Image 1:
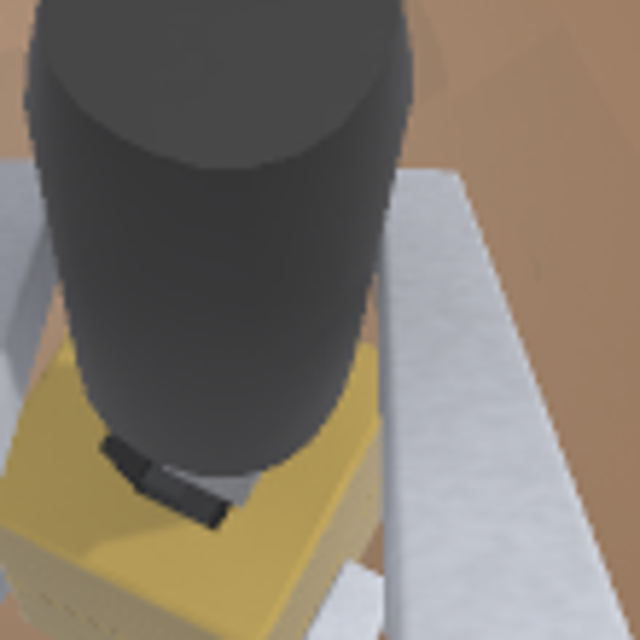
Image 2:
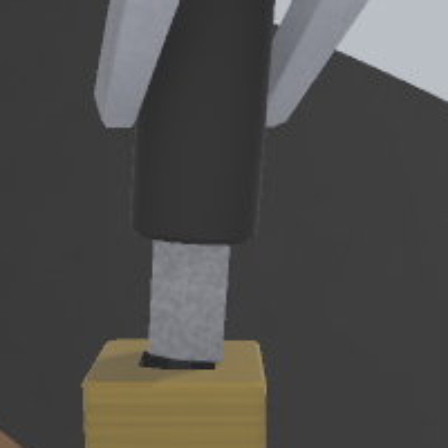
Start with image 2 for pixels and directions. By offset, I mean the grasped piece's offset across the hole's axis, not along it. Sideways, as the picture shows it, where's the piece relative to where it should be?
Too far right
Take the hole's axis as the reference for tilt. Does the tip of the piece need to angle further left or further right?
Further right
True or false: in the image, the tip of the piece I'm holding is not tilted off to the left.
False
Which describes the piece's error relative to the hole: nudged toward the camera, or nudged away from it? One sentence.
It's nudged away from the camera.
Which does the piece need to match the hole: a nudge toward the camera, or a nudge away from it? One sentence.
It needs a nudge toward the camera.
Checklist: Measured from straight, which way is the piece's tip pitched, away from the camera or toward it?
The tip is pitched 4° away from the camera.
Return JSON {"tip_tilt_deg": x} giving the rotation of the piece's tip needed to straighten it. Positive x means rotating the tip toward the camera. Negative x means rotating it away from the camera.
{"tip_tilt_deg": 4}
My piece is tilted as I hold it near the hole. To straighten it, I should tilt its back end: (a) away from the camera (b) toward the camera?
a
